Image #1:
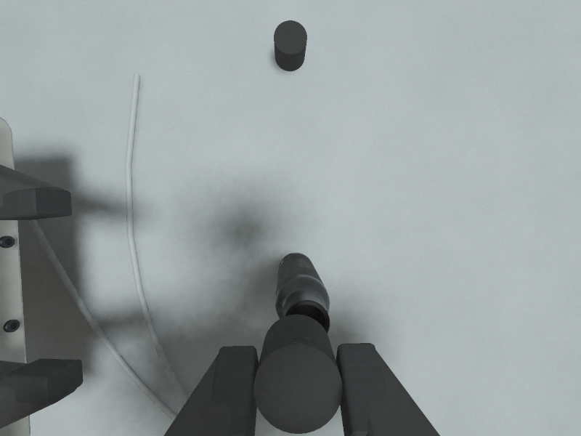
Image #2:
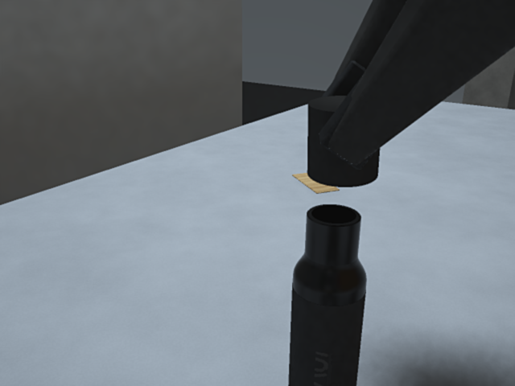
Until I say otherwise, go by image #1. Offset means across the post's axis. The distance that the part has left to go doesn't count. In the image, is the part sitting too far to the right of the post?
No
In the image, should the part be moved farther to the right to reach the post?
Yes
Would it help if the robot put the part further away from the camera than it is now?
No
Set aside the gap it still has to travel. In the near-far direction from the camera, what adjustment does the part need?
Move it nearer the camera.
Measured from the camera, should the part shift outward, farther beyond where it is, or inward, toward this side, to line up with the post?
Inward
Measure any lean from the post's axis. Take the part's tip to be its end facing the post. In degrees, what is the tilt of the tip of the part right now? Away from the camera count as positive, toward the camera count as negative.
+2°
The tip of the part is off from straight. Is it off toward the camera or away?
away
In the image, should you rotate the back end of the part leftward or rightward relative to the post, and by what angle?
Rightward, 2°
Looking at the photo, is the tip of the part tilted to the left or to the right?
To the right.
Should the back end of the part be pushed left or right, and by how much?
Right, 2°
